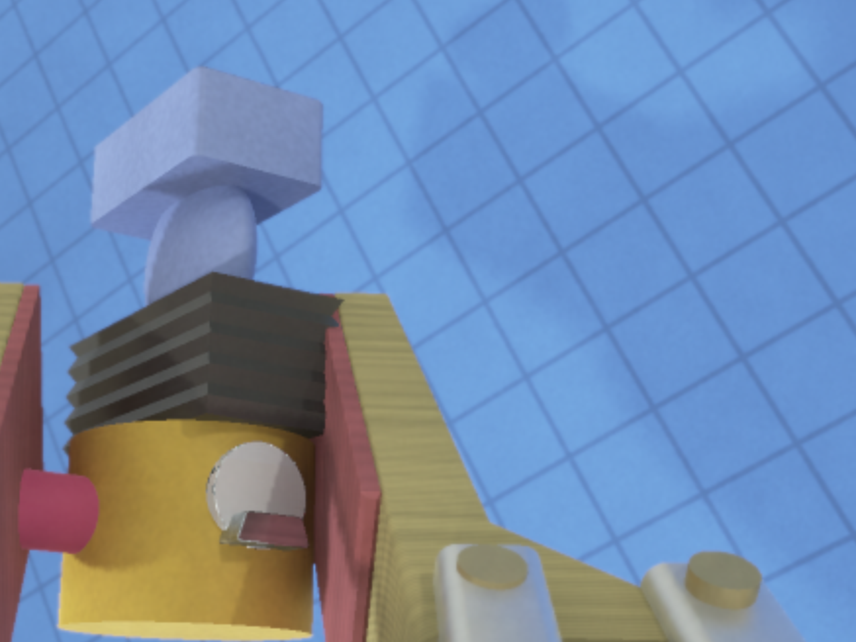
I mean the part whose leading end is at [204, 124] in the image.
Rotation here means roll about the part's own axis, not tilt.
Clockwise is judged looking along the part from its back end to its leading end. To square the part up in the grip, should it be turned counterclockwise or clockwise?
counterclockwise
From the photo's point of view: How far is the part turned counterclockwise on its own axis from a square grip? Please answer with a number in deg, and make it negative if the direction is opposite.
-28
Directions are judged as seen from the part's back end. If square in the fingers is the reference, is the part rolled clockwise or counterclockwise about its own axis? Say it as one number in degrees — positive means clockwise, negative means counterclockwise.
+28
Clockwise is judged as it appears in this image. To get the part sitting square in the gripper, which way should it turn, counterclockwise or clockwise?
counterclockwise
